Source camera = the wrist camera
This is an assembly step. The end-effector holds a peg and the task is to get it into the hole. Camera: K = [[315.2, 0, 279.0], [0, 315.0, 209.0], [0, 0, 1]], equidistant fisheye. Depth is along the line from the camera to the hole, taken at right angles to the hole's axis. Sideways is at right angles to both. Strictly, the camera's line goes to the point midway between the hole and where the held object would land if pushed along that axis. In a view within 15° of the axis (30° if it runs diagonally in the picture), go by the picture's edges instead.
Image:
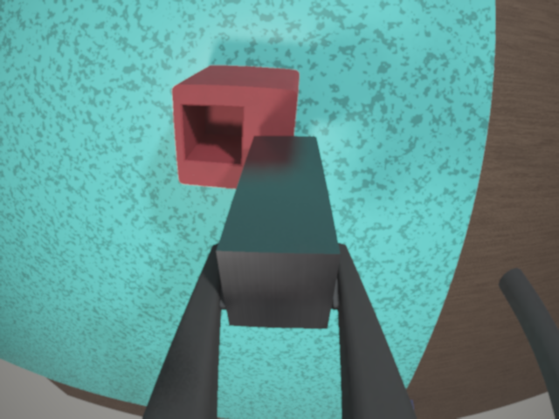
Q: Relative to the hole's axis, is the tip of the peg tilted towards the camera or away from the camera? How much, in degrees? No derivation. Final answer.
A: Away, 3 deg
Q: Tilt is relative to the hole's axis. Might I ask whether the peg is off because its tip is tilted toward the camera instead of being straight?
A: No
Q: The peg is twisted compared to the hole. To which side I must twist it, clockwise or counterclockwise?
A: Clockwise
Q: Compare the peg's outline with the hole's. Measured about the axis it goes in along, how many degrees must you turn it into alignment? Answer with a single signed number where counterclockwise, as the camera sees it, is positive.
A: -4 degrees
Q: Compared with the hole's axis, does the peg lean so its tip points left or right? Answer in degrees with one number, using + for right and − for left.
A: -1
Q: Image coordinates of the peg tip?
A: (285, 164)
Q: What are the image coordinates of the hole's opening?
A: (211, 135)
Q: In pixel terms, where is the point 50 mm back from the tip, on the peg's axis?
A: (282, 207)
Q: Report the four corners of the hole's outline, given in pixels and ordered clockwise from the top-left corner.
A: (181, 105), (242, 108), (241, 165), (184, 160)
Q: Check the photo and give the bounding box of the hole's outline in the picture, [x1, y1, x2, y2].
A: [181, 105, 242, 165]
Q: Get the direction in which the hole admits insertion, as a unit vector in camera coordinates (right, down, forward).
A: [0.07, -0.56, 0.82]
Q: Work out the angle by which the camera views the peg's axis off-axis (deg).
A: 24 deg
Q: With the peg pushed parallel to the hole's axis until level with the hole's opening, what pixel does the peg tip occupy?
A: (285, 157)
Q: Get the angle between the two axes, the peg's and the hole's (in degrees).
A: 3 deg
